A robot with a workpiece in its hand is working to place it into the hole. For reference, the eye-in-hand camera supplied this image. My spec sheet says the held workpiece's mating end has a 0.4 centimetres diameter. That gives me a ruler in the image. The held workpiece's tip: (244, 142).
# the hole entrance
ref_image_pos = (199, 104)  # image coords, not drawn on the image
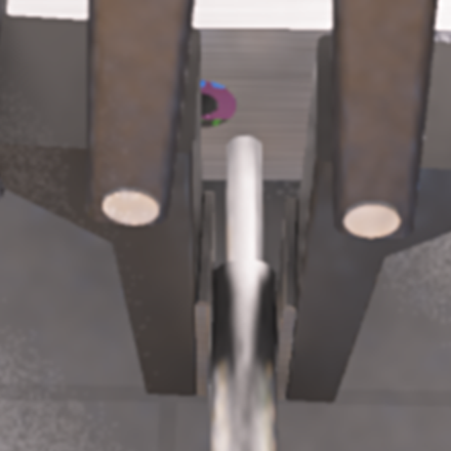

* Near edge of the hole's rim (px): (199, 92)
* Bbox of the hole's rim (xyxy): [180, 92, 218, 116]
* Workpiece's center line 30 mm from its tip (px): (243, 373)
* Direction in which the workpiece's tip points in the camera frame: [-0.02, -0.92, 0.39]
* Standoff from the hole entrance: 6.8 mm
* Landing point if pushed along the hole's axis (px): (244, 95)
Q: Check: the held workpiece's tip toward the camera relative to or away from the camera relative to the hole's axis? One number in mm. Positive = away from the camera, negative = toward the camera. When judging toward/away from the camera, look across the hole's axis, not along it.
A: -2.0
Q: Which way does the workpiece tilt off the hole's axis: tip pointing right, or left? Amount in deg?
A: 0°
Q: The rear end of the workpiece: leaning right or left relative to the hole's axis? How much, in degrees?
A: 0°
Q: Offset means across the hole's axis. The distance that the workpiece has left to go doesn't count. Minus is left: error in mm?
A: 5.3 mm
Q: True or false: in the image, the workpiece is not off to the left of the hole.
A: True
